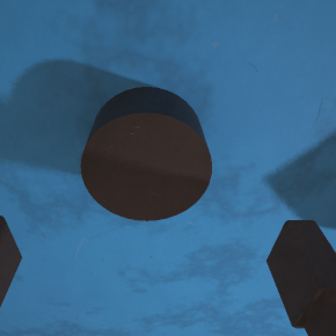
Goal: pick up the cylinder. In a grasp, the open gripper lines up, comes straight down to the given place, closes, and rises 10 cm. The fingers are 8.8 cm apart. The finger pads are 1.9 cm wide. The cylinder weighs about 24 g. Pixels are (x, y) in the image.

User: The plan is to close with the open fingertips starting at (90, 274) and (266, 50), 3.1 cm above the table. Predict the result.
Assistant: The fingers miss it, and close on air.
